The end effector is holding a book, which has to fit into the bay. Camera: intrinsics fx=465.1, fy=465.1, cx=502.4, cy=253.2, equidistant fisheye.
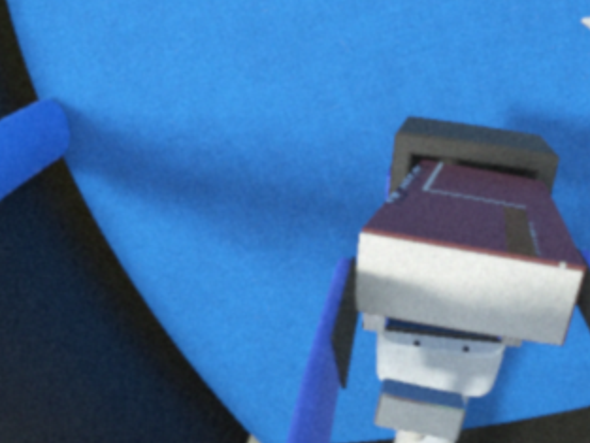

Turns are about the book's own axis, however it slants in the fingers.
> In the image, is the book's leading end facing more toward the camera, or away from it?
away

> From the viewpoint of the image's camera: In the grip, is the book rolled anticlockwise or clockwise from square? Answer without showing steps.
clockwise

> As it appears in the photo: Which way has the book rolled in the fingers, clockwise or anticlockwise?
clockwise

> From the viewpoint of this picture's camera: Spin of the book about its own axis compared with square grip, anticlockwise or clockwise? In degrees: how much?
clockwise, 10°

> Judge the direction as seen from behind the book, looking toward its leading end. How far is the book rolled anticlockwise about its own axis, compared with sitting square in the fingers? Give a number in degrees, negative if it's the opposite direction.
-10
